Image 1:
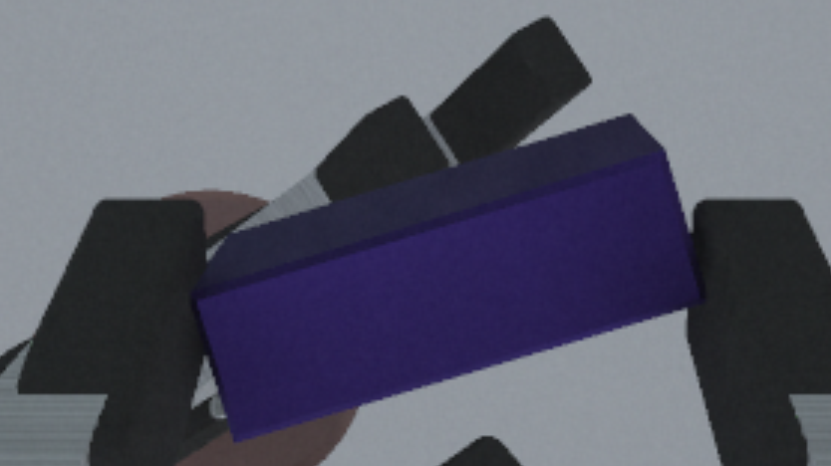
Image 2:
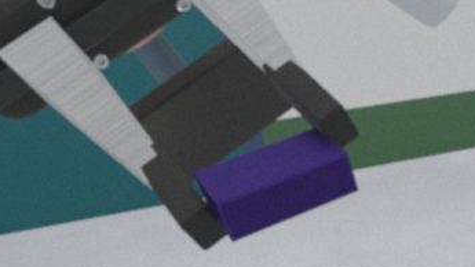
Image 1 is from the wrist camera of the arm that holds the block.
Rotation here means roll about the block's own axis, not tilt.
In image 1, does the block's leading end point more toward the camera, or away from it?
away
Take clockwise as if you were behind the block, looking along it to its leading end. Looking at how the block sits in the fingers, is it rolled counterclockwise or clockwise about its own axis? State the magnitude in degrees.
17 degrees counterclockwise
